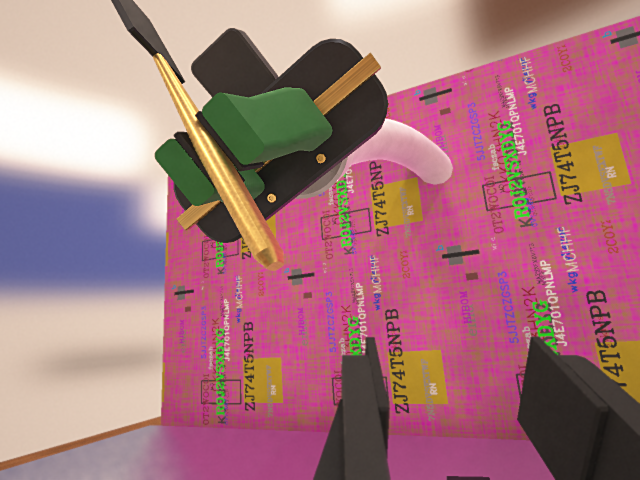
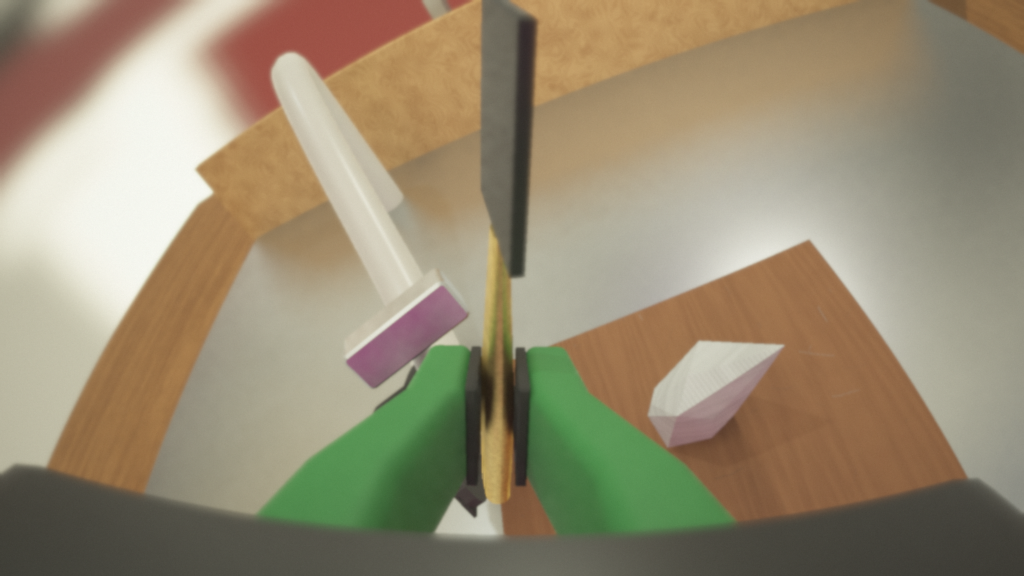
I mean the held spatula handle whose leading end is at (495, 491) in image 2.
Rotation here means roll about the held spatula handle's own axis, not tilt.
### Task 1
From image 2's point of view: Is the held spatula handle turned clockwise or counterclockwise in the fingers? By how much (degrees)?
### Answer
Counterclockwise, 11°
